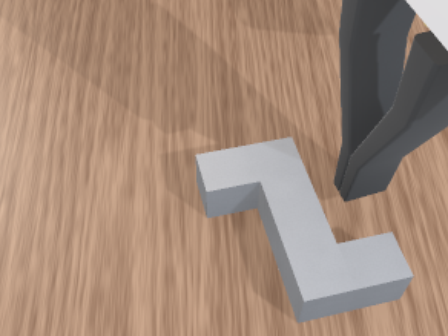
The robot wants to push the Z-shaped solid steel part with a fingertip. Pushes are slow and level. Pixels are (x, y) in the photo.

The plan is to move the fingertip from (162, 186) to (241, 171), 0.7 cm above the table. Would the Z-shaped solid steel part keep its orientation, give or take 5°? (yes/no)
no
